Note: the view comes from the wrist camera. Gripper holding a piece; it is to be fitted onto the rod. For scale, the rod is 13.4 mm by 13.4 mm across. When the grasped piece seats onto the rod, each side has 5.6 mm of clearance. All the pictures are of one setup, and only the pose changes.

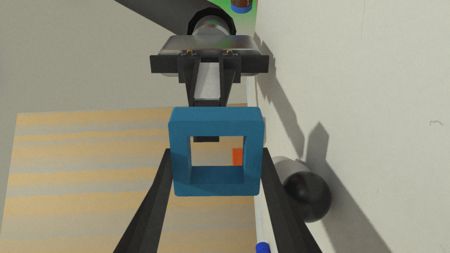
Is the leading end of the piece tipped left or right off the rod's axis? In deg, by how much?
0°
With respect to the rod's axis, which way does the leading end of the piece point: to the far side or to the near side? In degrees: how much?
0°
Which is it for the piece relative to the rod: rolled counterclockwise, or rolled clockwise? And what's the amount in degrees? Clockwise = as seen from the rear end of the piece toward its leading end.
0°
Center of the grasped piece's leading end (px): (216, 144)
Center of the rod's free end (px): (206, 132)
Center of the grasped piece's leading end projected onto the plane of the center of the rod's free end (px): (216, 132)

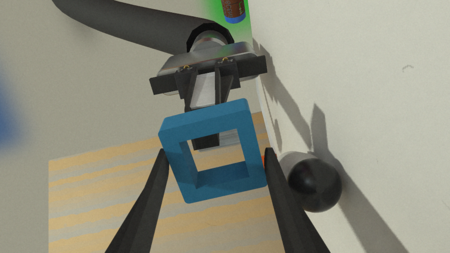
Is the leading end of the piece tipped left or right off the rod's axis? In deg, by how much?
0°
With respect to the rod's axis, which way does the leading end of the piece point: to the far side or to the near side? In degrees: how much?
Near side, 1°
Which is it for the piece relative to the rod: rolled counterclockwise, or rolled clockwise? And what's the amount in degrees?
Counterclockwise, 4°
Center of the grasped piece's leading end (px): (215, 144)
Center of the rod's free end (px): (203, 138)
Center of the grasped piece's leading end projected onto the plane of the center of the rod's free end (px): (215, 137)

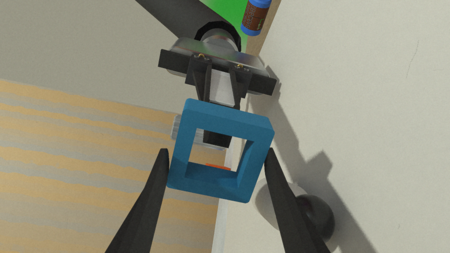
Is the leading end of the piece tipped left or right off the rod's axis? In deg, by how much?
0°
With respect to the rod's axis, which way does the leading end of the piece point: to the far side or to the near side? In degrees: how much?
0°
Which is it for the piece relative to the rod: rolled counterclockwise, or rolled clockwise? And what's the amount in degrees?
0°
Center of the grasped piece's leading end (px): (218, 144)
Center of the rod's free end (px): (219, 135)
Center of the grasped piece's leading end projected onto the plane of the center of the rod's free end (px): (218, 138)

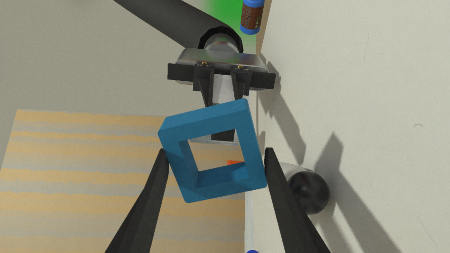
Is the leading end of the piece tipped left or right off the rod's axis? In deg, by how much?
Right, 2°
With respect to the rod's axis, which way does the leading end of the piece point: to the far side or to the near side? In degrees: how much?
Near side, 1°
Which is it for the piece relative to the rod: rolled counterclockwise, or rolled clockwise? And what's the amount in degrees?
Counterclockwise, 21°
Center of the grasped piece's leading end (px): (216, 144)
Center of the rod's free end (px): (223, 132)
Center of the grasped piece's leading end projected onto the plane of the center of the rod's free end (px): (216, 119)

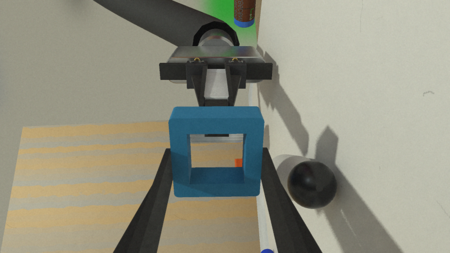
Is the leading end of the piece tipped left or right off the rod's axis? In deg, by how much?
0°
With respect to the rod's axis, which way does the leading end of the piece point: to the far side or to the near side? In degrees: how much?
0°
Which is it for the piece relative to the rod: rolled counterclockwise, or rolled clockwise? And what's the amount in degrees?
0°
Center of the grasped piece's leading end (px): (216, 144)
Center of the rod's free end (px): (216, 127)
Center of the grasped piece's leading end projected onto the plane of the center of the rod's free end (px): (216, 127)

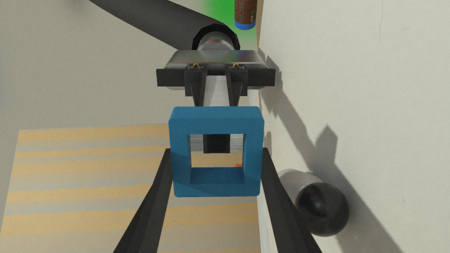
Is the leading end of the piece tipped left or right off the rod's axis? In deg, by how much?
0°
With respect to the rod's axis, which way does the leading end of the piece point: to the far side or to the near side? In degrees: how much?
0°
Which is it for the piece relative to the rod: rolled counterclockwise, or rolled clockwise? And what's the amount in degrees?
0°
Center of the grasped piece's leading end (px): (216, 144)
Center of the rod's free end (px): (216, 143)
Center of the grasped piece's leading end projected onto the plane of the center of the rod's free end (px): (216, 139)

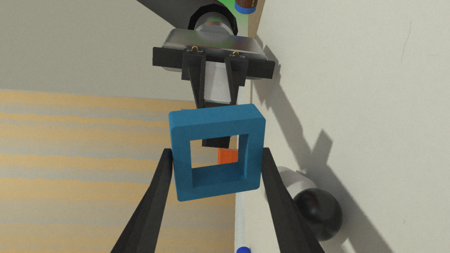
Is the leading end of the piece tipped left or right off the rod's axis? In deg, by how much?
Left, 11°
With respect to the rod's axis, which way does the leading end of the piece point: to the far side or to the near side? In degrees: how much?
Near side, 2°
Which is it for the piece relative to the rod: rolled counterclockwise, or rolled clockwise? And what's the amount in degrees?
Counterclockwise, 7°
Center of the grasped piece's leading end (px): (213, 144)
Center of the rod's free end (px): (216, 137)
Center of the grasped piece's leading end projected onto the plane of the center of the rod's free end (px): (213, 139)

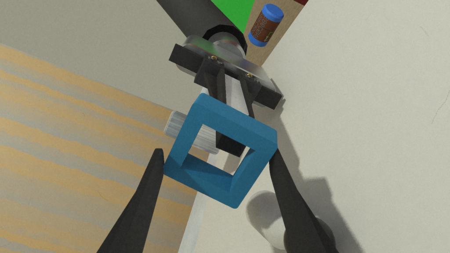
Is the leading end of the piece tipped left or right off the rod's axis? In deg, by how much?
Right, 10°
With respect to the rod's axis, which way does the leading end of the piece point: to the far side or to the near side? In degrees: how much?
Far side, 1°
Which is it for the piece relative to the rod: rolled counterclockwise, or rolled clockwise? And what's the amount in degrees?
0°
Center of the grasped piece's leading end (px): (221, 144)
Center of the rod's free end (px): (234, 143)
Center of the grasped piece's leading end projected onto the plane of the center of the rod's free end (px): (221, 140)
